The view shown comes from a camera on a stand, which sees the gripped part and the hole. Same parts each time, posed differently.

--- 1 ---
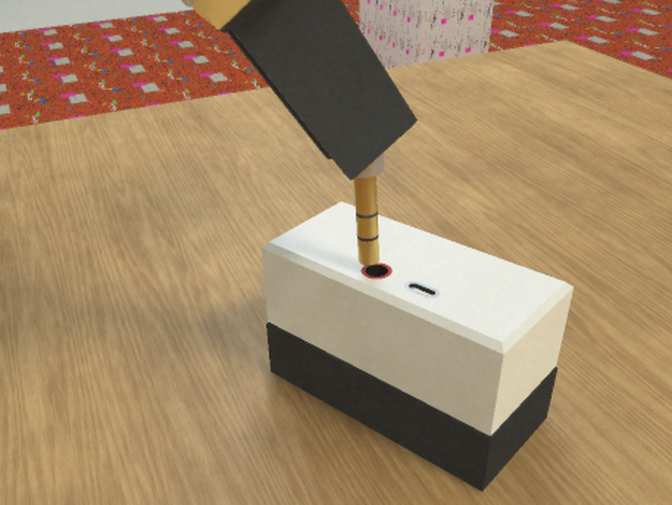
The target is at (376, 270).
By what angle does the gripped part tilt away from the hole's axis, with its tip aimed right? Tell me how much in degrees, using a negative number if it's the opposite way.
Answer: 3
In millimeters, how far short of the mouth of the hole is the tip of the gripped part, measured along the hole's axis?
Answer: 2.9 mm

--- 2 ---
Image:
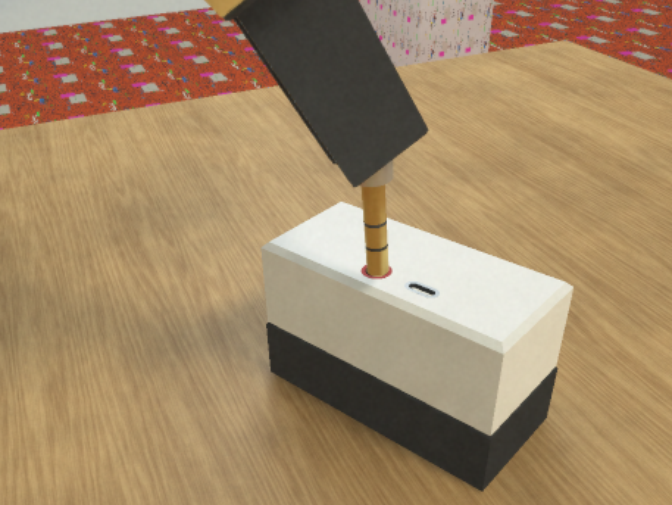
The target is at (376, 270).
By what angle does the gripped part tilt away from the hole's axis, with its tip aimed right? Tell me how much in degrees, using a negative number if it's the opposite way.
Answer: 4
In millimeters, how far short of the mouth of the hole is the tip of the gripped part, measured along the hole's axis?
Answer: 4.7 mm

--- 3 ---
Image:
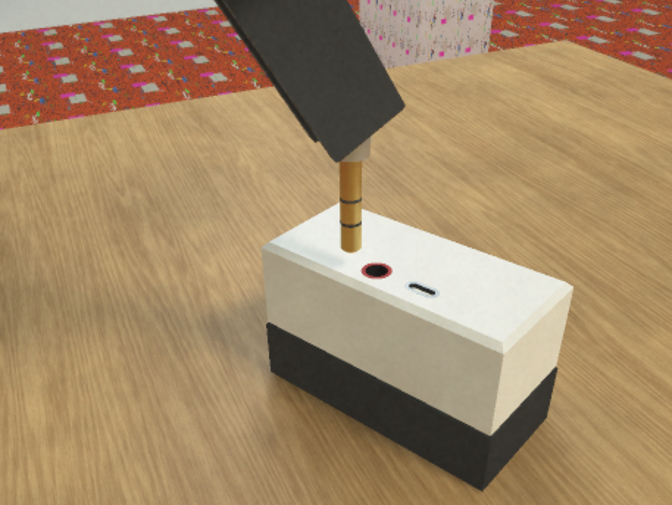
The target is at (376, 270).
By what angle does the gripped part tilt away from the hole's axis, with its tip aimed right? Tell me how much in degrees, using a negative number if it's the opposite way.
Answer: 0
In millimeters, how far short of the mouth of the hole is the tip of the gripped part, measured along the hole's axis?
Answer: 6.7 mm

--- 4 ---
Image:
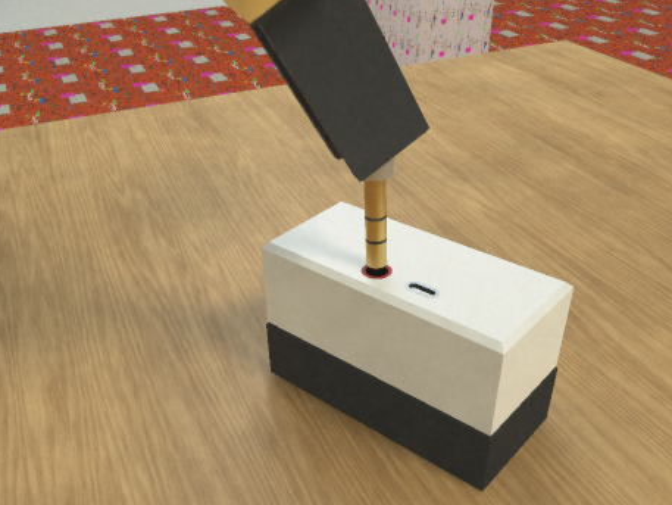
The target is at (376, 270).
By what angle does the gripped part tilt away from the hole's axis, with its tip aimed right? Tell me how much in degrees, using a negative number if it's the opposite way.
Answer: 2
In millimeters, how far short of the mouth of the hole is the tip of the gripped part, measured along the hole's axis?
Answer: 1.0 mm

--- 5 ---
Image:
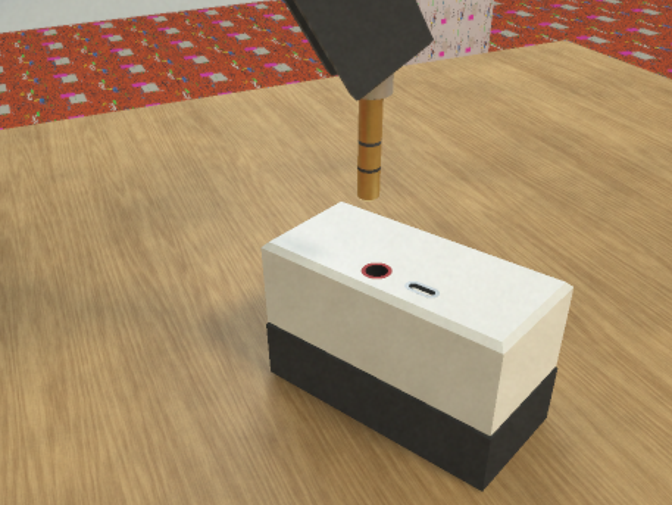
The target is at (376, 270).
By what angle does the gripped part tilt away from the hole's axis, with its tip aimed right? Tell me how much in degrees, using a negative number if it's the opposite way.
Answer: -1
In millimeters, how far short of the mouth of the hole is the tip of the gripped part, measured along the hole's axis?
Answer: 24.7 mm

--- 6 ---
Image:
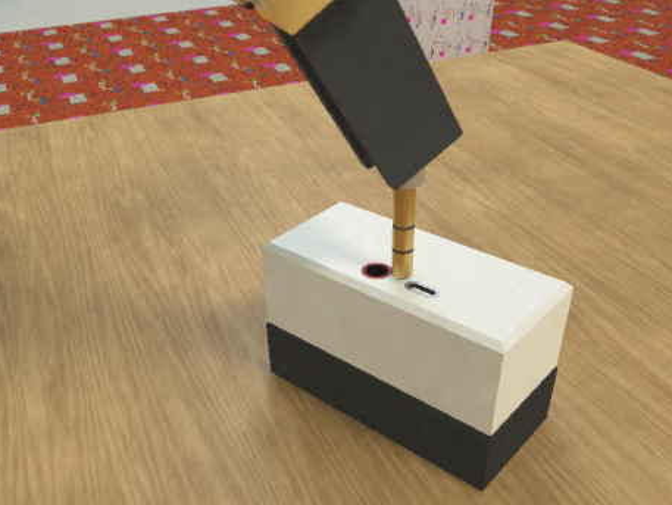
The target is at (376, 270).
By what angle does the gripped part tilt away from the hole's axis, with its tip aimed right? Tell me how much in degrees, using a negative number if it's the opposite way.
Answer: 1
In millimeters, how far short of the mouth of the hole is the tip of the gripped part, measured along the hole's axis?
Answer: 0.5 mm
